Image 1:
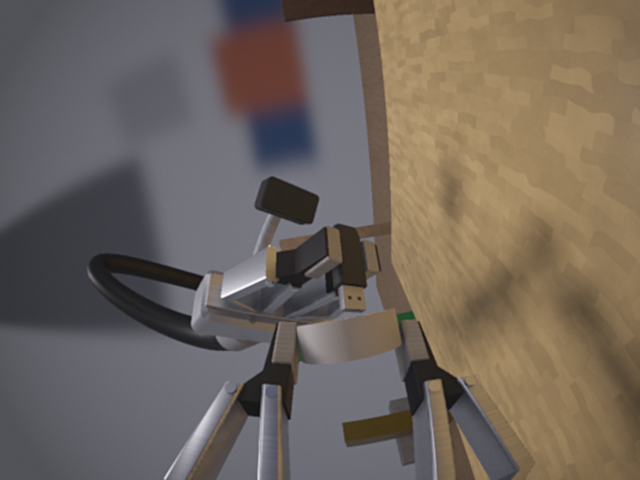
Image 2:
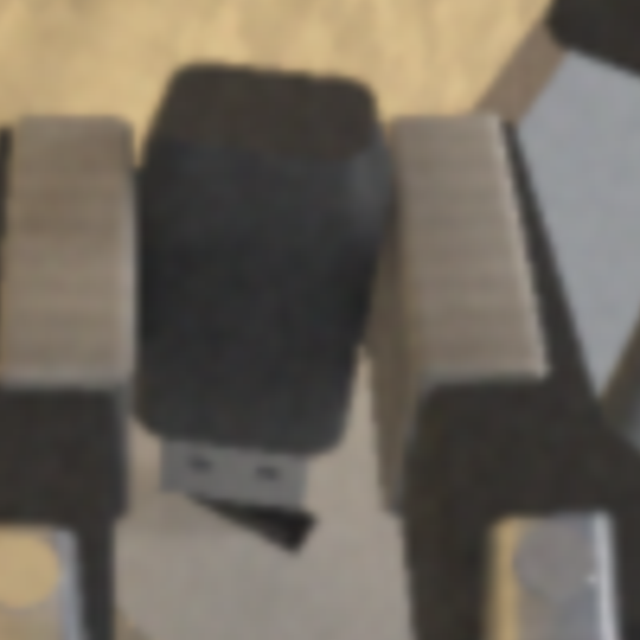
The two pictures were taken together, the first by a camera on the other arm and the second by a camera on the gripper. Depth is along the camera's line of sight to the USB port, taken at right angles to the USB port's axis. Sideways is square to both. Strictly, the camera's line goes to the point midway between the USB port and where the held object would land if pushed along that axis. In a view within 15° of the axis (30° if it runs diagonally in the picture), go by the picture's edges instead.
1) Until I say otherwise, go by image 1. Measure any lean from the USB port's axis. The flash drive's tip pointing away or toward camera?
toward
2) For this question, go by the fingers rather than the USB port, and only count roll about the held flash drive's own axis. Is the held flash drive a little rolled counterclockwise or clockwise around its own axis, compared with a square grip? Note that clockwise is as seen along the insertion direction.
Clockwise
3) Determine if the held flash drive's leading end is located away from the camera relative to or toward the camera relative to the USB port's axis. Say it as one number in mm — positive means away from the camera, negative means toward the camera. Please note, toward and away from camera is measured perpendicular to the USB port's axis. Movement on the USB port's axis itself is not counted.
1
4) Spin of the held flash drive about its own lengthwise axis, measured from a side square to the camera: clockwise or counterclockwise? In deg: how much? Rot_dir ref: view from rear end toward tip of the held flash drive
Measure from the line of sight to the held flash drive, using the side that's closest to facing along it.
Counterclockwise, 33°
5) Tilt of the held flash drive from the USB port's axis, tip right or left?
Left
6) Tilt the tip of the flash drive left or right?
Right
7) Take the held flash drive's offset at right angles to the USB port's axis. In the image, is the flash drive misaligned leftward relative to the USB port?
No
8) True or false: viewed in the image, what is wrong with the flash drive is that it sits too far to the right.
True
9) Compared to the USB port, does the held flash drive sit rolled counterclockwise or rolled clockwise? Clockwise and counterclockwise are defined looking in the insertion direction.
Counterclockwise
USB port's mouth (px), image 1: (351, 317)
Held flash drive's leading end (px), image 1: (353, 310)
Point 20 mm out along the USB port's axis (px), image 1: (344, 275)
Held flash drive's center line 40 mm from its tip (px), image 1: (345, 239)
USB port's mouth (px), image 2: (243, 501)
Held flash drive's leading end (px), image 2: (233, 479)
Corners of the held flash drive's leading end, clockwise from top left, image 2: (166, 447), (308, 465), (302, 510), (157, 492)
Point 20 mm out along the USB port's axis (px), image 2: (318, 348)
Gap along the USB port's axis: 3 mm
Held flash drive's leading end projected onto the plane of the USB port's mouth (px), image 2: (224, 498)
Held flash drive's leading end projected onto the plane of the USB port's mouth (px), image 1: (354, 316)
